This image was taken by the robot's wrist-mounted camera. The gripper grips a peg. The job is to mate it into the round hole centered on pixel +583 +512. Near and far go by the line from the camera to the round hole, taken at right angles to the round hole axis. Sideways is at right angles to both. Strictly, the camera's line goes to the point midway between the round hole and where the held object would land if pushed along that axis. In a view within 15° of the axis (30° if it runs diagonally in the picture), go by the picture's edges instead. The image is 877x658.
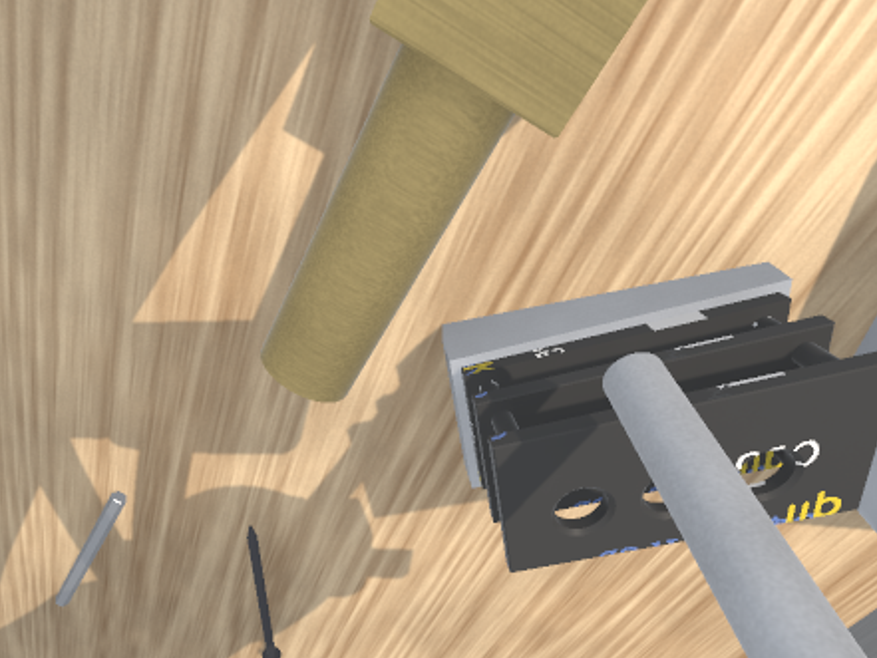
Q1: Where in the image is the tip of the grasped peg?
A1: [632, 376]
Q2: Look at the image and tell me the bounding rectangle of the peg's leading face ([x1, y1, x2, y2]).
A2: [602, 352, 662, 399]
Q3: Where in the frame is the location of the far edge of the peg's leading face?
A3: [642, 394]
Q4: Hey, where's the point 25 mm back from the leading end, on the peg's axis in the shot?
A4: [692, 474]
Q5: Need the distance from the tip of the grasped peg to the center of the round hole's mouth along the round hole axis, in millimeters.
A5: 3.4
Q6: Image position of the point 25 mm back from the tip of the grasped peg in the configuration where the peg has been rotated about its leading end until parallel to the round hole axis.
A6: [702, 453]
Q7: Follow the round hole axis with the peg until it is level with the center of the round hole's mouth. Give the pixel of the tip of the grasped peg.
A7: [624, 368]
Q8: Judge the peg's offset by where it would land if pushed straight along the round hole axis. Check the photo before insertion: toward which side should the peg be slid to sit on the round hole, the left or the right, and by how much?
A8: The left, 21.6 mm
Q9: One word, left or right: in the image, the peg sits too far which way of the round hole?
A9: right
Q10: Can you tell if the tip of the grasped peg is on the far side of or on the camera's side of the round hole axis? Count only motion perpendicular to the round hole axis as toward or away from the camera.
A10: Camera's side
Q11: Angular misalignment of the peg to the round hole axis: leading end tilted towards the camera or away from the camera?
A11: Towards
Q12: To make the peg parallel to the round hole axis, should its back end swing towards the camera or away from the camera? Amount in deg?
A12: 7° towards
